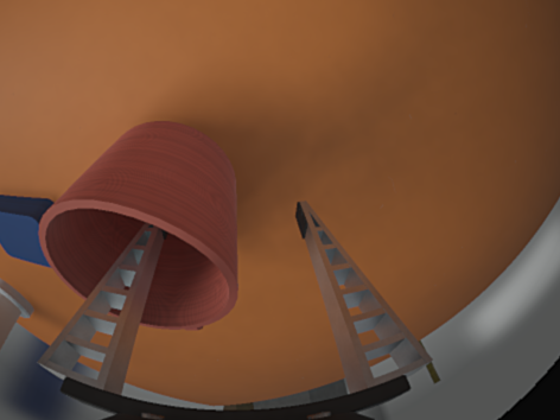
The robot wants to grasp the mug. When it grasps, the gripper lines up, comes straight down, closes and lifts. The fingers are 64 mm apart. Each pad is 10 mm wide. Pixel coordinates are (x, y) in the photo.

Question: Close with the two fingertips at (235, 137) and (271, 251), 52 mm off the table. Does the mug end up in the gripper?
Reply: No
